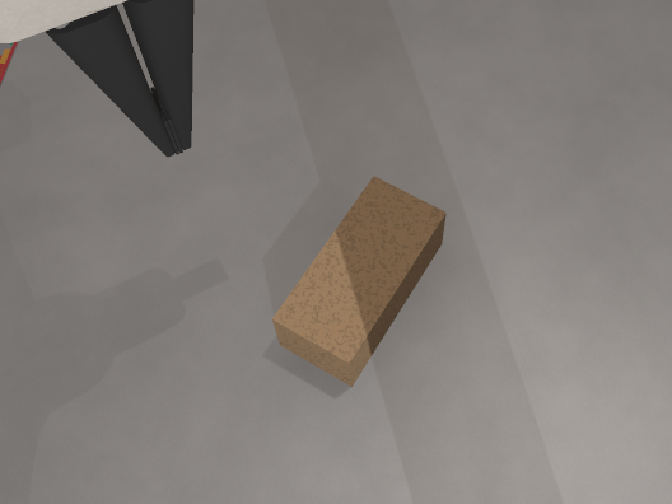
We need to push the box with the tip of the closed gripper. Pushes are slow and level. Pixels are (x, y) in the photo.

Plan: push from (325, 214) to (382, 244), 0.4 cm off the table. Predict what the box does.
It slides, and turns clockwise by about 25° (seen from above).

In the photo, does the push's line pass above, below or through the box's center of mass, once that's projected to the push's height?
Above it

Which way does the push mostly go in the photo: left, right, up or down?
right
